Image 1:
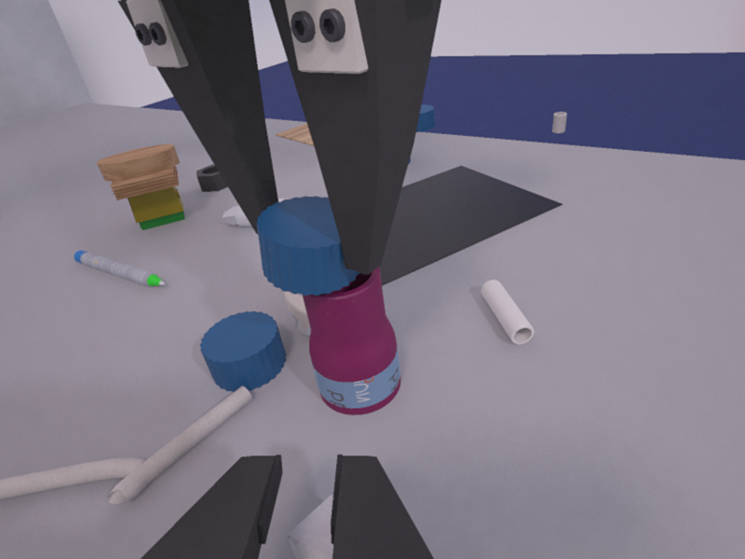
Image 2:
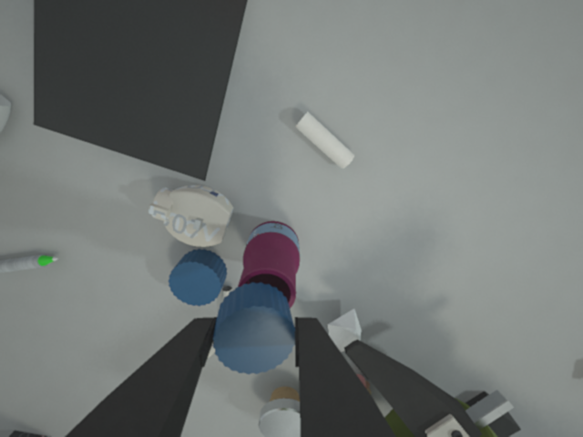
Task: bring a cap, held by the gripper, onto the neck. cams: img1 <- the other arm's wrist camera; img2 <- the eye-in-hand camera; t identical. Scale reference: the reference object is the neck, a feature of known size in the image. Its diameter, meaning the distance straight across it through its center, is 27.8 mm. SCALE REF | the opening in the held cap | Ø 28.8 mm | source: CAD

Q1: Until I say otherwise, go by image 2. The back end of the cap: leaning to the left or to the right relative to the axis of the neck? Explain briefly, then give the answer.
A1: Leading end at x=254, y=314
10 mm back along its center line: x=255, y=329
If it were straight, that would be at x=251, y=330
The difference has a component of 3.4 px to the right
At about 2.4 px/mm, that's 3.4 / 2.4 = 1.4 mm
Its back end leans asin(1.4 / 10) = 8° that way, so its leading end points to the left
=> right
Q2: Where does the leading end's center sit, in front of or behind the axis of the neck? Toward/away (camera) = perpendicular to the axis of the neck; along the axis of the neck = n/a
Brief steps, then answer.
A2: Image 2: leading end at x=254, y=314, neck at x=266, y=294
Image 1: leading end at x=312, y=264, neck at x=339, y=273
Let g be the gap along the axis, d the offset away from image 2's camera, and s the offset to the right in image 2
s ≈ -3.9 mm
In image 2 it looks 9.2 mm out along the axis: 0.6 g + 0.8 d + 0.02 s = 9.2
In image 1 it looks 4.6 mm out along the axis: 0.84 g - 0.27 d - 0.46 s = 4.6
Solving: g = 5.7 mm, d = 7.3 mm
=> behind
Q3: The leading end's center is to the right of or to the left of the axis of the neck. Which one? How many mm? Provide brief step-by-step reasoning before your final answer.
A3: Leading end at x=254, y=314, neck at x=266, y=294
Gap along the axis ≈ 5.7 mm
Pushed straight on, it lands at x=256, y=306
Its miss has a component of 8.3 px to the left
Scale that way ≈ 2.14 px/mm
Offset = 8.3 / 2.14 = 3.9 mm
=> 3.9 mm left
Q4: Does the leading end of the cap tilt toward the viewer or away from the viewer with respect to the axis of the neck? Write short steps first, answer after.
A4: If it were straight, the cap would be seen about 41° from end-on
It's seen about 36° from end-on
Its back end leans 41 - 36 = 5° toward the viewer, so its leading end points away from the viewer
=> away
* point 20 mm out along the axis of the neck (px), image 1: x=329, y=221
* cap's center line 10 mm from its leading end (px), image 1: x=310, y=239
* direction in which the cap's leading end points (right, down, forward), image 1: [-0.04, 0.80, 0.60]
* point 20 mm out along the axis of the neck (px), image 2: x=261, y=326
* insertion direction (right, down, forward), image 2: [0.00, -0.35, 0.94]
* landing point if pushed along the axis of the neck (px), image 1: x=315, y=279
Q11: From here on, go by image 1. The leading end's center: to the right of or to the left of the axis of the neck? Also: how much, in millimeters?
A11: 8.3 mm left
